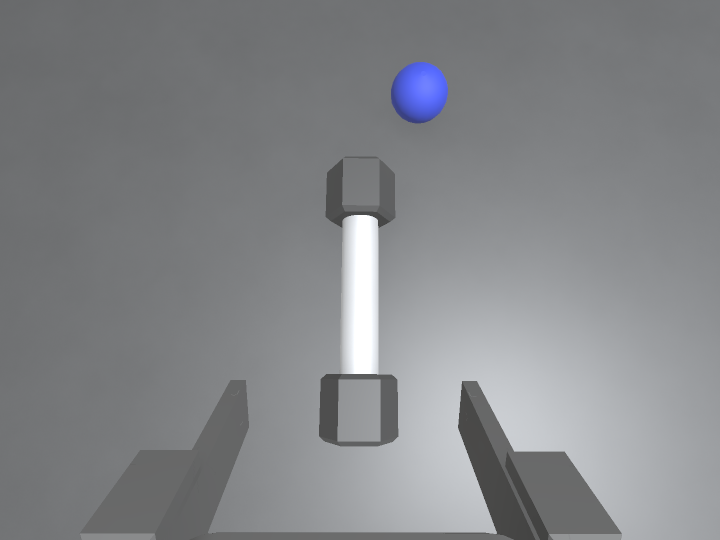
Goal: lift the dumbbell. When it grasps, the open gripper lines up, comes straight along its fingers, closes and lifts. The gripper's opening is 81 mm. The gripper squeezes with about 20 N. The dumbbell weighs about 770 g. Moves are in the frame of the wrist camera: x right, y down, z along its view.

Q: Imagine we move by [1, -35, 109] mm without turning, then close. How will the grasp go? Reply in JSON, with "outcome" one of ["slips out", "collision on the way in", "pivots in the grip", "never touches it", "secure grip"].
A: {"outcome": "secure grip"}

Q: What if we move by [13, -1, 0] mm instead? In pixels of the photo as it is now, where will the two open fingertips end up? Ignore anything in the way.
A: [282, 401] and [493, 402]

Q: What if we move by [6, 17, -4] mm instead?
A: [261, 450] and [477, 451]

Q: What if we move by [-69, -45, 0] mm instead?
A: [65, 285] and [278, 286]
